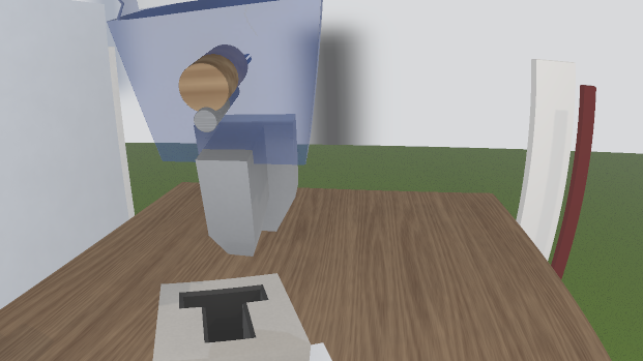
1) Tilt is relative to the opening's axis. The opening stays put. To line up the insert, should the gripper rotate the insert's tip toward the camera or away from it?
Rotate the tip 16° toward the camera.

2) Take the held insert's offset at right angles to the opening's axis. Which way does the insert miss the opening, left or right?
right

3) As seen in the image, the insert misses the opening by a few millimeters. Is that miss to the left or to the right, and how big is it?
To the right, 6.2 mm

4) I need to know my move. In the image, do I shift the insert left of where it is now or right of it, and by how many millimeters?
Left of it, 6.2 mm

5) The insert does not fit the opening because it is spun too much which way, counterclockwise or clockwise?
clockwise

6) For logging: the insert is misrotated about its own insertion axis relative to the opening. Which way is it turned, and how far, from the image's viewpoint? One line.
clockwise 23 degrees

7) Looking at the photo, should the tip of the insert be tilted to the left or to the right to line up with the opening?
To the left.

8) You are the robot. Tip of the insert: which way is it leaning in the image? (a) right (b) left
a

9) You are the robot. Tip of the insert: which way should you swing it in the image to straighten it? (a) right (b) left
b
